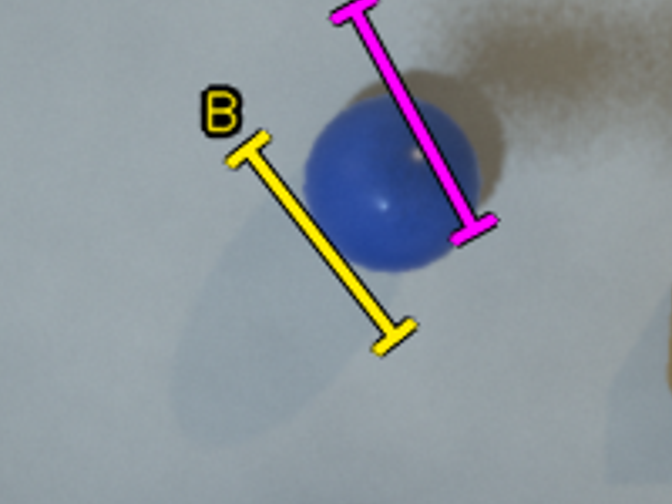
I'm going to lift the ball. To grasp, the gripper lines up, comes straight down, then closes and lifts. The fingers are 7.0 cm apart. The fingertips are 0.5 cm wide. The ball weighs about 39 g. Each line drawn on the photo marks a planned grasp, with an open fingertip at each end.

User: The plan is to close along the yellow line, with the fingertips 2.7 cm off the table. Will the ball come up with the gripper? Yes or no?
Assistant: No
